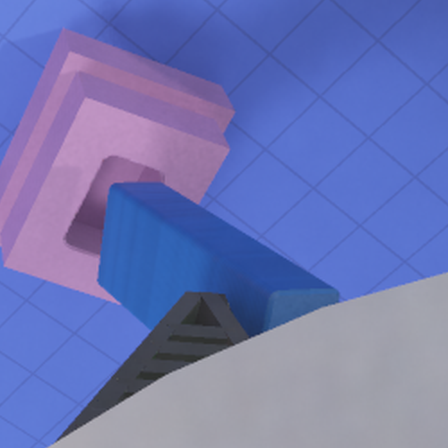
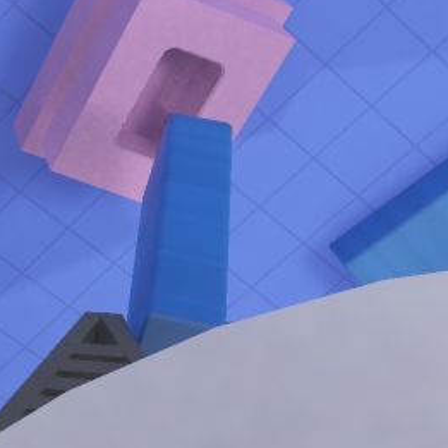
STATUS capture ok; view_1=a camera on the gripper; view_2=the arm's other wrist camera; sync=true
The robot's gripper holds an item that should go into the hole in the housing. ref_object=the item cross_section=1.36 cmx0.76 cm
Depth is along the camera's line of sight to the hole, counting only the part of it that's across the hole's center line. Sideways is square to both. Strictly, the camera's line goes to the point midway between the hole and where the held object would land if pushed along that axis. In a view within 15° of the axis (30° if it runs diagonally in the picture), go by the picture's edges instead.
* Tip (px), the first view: (129, 233)
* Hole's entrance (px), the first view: (113, 209)
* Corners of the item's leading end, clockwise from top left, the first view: (108, 181), (165, 180), (149, 283), (94, 285)
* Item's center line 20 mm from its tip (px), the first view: (206, 290)
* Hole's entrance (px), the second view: (168, 107)
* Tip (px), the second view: (186, 163)
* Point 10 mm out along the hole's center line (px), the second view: (188, 137)
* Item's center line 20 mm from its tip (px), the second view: (177, 262)
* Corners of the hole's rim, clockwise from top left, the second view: (168, 45), (226, 68), (168, 165), (112, 145)
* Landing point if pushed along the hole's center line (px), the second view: (163, 127)
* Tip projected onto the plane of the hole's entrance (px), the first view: (116, 191)
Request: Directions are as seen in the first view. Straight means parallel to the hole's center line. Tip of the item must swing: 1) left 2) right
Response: 2
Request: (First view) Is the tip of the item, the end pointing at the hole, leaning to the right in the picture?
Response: No
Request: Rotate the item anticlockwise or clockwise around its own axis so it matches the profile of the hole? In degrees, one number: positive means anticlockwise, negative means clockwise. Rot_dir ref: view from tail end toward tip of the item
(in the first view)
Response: -16
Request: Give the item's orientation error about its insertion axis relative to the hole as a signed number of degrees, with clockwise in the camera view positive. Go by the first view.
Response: -16°
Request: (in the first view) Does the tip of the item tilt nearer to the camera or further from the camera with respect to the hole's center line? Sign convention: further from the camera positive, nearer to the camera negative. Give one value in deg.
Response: 4
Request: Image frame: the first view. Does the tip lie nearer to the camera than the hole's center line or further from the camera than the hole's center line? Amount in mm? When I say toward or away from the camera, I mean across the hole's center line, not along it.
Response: Nearer, 2 mm
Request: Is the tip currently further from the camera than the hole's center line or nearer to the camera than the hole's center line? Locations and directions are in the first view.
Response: Nearer
